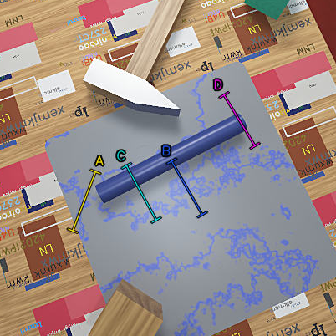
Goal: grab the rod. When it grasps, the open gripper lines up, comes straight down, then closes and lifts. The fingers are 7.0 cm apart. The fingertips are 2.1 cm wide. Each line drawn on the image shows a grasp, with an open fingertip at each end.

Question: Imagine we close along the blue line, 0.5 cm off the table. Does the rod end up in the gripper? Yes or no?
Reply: No
